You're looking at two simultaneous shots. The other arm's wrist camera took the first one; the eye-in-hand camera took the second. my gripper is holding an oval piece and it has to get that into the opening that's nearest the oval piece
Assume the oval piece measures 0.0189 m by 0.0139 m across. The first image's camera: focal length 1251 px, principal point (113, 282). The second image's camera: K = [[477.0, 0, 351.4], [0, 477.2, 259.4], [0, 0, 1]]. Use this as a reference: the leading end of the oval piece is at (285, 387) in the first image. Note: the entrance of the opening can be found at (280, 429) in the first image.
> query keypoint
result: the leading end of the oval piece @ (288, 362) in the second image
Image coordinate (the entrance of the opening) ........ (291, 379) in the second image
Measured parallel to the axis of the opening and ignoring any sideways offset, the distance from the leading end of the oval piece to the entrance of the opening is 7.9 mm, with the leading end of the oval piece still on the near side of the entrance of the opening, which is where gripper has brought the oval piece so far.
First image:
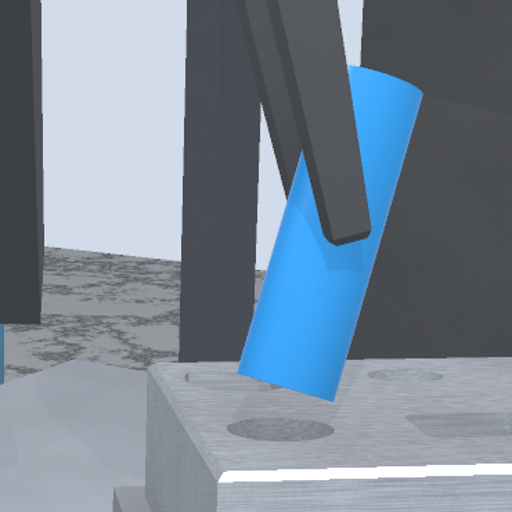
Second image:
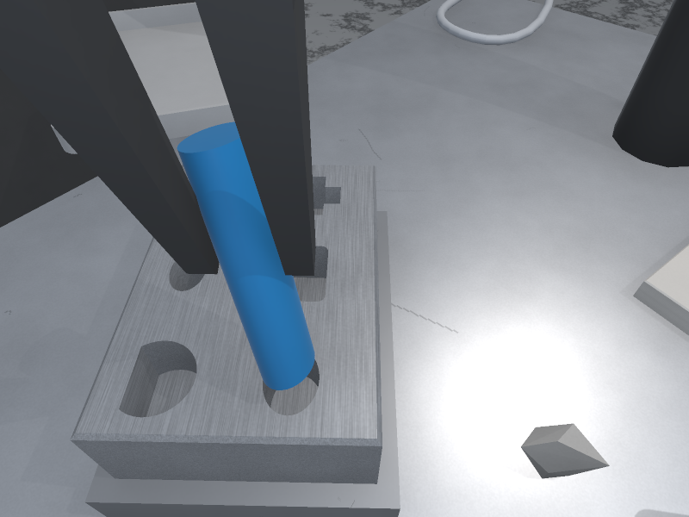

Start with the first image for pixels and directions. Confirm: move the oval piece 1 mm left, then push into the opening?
Not yet. Swing the oval piece's back end 13.9° left and 15.1° toward the camera, pivoting on its leading end. Then make that move, and push it straight in.
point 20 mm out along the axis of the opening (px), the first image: (284, 323)
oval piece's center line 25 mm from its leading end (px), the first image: (322, 258)
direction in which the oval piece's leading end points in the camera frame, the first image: [-0.29, 0.96, -0.05]
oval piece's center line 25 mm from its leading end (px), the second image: (262, 282)
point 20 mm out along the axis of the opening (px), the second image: (283, 339)
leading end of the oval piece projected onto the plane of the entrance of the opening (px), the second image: (291, 377)
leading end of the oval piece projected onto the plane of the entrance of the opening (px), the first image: (283, 429)
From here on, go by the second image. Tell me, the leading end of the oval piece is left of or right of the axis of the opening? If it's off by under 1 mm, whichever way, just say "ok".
ok
